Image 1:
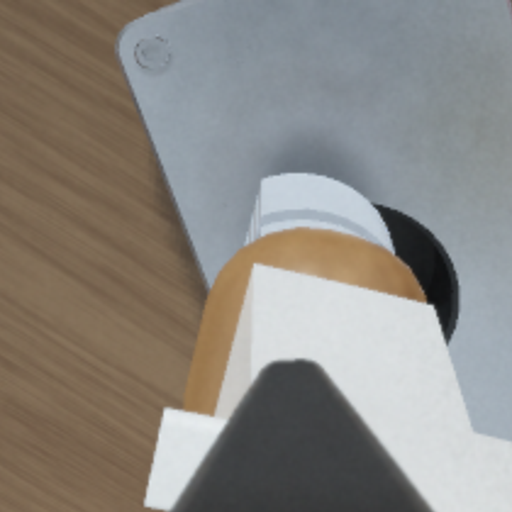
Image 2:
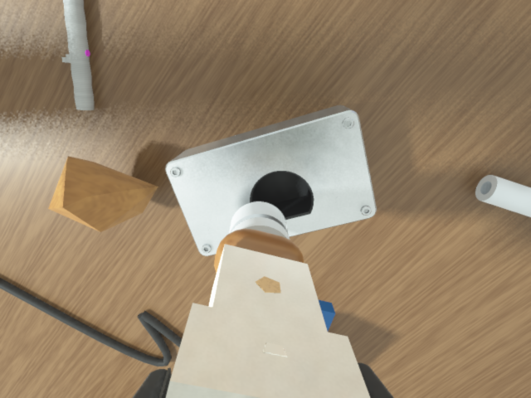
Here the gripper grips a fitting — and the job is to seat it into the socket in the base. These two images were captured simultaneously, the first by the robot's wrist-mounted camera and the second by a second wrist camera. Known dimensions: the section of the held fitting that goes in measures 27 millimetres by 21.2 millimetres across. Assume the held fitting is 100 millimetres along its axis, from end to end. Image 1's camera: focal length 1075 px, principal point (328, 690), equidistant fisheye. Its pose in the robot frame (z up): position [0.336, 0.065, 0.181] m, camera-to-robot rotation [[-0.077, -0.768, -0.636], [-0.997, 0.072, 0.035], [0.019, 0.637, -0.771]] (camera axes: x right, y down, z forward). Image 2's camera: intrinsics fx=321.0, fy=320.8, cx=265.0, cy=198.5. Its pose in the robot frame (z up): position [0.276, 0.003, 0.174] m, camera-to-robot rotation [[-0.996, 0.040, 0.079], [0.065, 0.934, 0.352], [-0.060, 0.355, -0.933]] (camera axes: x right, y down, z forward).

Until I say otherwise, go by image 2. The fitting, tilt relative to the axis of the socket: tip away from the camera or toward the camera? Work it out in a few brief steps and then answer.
If it were straight, the fitting would be seen about 26° from end-on
It's seen about 24° from end-on
Its back end leans 26 - 24 = 2° toward the camera, so its tip points away from the camera
Answer: Away
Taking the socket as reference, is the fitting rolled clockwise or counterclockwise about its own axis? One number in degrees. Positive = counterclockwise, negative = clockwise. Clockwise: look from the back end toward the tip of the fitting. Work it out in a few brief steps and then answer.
Across its tip, its midline runs from (233, 220) to (283, 232)
Matched to the socket, that would run from (233, 233) to (283, 219)
So it's rolled about 33° clockwise
Answer: -33
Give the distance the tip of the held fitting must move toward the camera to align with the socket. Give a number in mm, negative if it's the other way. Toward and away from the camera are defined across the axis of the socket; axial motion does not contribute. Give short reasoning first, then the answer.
Image 2: tip at (258, 226), socket at (281, 201)
Image 1: tip at (296, 260), socket at (354, 303)
Let g be the gap along the axis, d the offset away from image 2's camera, and s the offset to the right in image 2
s ≈ -10.0 mm
In image 2 it looks 12.7 mm out along the axis: 0.36 g + 0.93 d + 0.08 s = 12.7
In image 1 it looks -7.2 mm out along the axis: 0.33 g - 0.2 d + 0.92 s = -7.2
Solving: g = 12.0 mm, d = 9.9 mm
Answer: 9.9
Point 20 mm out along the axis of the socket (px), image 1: (360, 349)
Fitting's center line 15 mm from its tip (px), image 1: (299, 302)
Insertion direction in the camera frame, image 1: [-0.02, -0.64, 0.77]
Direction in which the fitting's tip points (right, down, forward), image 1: [-0.05, -0.70, 0.71]
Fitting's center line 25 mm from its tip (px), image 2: (259, 251)
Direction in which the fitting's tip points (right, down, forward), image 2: [-0.03, -0.33, 0.94]
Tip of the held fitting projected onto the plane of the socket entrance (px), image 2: (260, 216)
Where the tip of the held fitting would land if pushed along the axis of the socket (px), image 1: (297, 237)
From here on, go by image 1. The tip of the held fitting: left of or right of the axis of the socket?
Left
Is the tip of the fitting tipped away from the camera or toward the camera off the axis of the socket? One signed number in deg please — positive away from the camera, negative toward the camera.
-5
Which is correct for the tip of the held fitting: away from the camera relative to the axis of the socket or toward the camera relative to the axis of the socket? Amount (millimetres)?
11.3 mm toward
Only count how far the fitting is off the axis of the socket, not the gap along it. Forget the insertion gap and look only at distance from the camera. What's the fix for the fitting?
Move it away from the camera.
